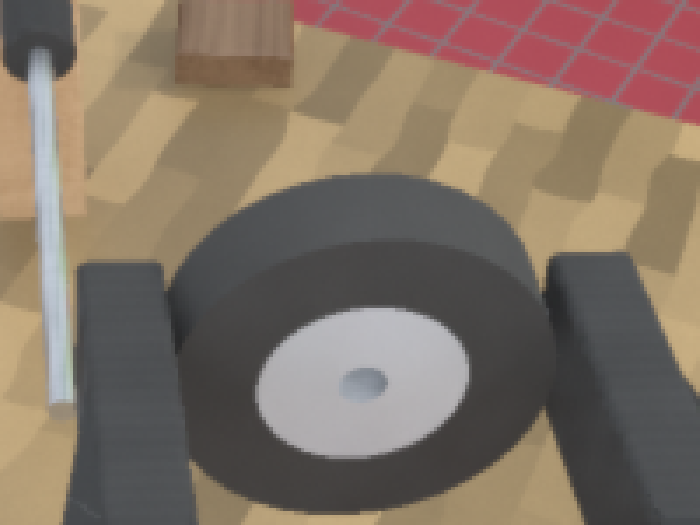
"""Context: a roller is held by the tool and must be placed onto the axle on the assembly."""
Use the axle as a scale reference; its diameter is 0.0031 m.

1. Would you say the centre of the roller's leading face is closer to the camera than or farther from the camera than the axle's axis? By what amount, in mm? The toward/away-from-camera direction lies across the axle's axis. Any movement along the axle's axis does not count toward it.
Closer, 15.2 mm
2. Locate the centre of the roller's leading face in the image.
(347, 311)
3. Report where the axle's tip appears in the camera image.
(63, 410)
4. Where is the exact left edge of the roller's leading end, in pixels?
(160, 336)
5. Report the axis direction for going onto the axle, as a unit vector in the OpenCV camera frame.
[-0.08, -0.63, 0.77]
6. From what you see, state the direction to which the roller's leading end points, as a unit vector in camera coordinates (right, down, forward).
[-0.09, -0.63, 0.77]
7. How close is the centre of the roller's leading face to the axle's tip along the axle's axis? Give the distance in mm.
6.4 mm
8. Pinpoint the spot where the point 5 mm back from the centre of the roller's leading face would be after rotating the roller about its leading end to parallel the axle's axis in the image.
(355, 348)
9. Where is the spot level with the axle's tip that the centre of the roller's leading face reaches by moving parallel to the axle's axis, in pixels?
(337, 265)
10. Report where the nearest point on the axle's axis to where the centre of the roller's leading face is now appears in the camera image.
(66, 457)
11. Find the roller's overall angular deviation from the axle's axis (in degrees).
0 degrees
